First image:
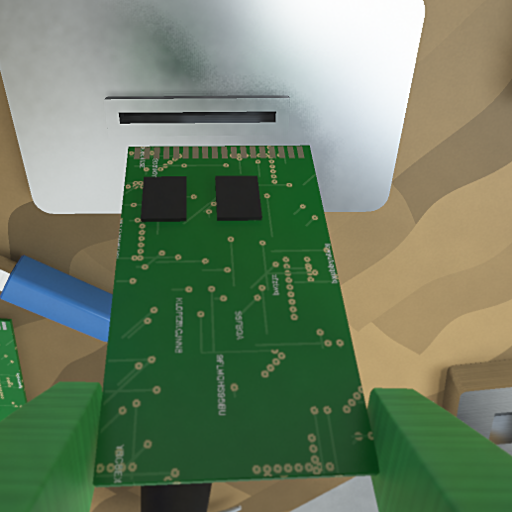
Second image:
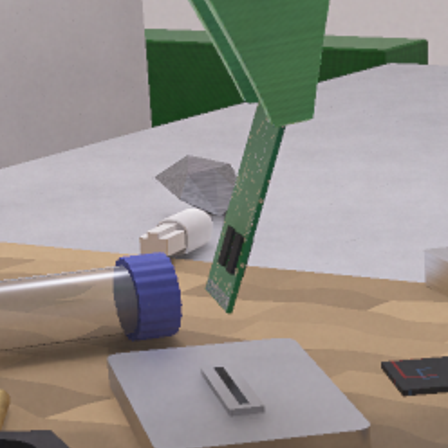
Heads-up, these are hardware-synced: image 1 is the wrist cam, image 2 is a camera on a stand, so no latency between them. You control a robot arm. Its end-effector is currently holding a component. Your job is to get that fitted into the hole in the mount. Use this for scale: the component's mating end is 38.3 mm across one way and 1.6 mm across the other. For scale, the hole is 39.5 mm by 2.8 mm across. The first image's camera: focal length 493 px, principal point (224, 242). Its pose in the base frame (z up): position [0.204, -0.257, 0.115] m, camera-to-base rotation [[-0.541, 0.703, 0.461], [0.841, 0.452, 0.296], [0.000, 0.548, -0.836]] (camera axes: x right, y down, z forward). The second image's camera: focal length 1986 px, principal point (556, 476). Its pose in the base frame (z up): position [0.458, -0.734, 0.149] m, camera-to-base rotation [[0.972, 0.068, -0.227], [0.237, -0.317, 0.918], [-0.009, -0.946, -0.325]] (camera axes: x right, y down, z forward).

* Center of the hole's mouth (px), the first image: (197, 117)
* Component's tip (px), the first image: (219, 148)
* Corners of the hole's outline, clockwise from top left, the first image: (118, 112), (276, 111), (275, 122), (119, 123)
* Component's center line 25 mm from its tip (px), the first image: (225, 242)
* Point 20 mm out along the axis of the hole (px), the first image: (193, 148)
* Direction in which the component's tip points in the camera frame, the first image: [-0.05, -0.80, 0.60]
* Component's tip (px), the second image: (217, 301)
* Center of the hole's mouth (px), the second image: (231, 385)
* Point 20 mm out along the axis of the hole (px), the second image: (226, 315)
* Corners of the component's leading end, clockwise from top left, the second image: (204, 289), (210, 290), (231, 314), (226, 313)
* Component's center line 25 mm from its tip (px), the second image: (242, 215)
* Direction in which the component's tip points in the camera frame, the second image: [-0.30, 0.94, 0.16]
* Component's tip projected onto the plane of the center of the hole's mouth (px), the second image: (223, 380)
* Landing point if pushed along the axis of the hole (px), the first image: (220, 112)
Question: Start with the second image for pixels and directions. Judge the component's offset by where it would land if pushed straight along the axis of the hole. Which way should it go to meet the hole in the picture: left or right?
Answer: Right
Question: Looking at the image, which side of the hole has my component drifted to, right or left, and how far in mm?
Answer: Left, 2 mm
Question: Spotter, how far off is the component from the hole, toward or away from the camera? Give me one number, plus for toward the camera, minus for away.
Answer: -6 mm
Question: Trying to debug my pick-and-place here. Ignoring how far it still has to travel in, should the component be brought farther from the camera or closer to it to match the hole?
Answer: Closer
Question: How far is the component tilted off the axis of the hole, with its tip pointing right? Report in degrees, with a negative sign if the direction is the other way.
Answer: -19
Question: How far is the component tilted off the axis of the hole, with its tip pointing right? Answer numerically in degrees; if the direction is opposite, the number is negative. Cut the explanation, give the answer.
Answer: -19
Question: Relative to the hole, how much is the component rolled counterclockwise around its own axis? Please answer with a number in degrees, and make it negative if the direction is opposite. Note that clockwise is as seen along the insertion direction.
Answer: -2
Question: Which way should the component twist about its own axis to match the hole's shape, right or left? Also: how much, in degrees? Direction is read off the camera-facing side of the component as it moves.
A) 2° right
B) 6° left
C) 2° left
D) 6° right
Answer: A
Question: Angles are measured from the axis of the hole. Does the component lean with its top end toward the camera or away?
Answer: away
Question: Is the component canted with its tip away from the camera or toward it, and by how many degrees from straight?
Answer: Tip toward the camera, 6°
